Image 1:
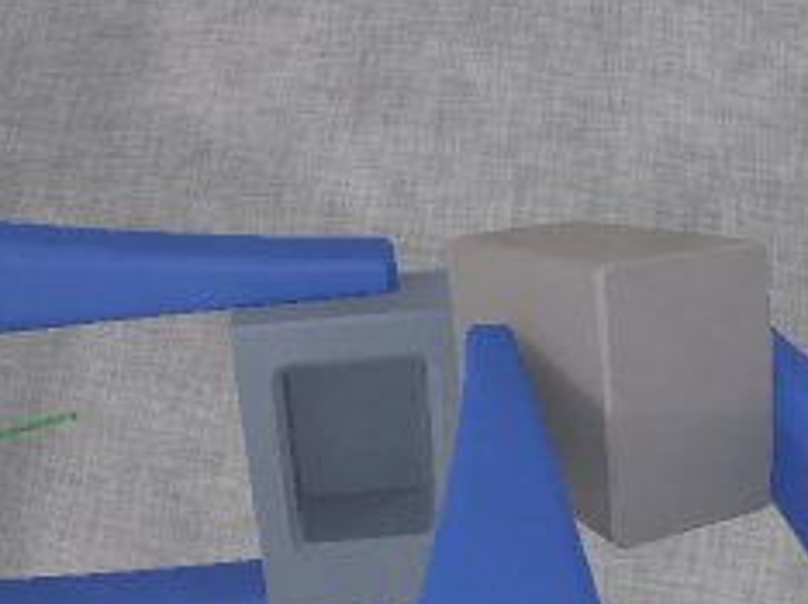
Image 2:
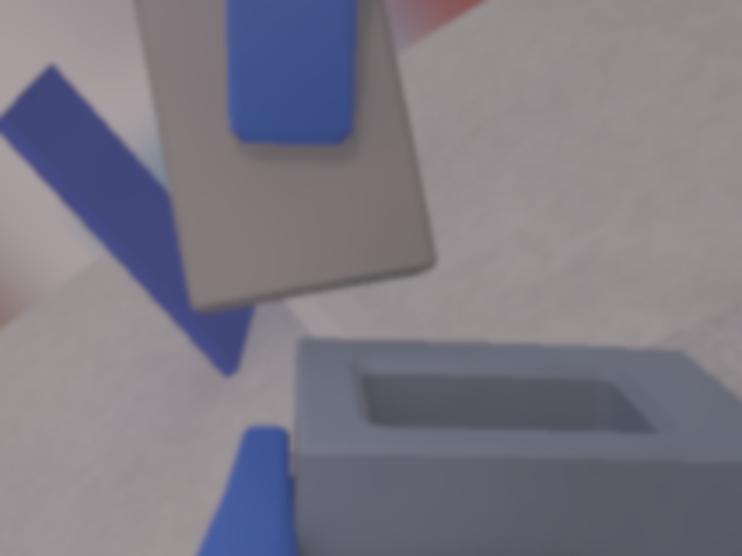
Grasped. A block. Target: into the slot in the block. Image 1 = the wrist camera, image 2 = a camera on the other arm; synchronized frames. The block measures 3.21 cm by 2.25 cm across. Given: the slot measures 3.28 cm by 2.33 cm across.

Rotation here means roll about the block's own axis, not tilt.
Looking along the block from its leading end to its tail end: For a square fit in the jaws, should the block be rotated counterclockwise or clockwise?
counterclockwise

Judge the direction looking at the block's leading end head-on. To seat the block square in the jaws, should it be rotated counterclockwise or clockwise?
counterclockwise

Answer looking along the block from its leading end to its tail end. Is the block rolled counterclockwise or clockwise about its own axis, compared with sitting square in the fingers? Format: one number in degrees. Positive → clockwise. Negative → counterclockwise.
6

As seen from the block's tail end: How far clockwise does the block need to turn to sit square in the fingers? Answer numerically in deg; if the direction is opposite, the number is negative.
6
